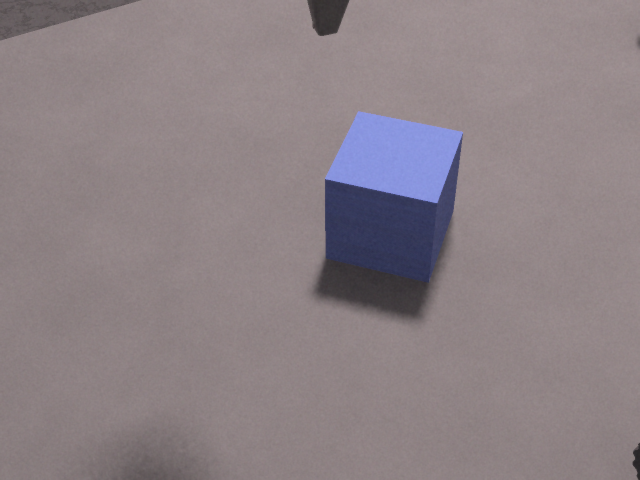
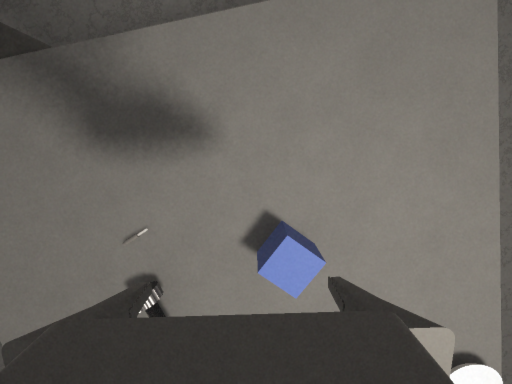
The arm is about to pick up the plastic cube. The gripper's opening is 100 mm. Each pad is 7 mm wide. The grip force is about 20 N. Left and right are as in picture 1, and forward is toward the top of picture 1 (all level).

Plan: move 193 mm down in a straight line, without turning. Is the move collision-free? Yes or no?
Yes
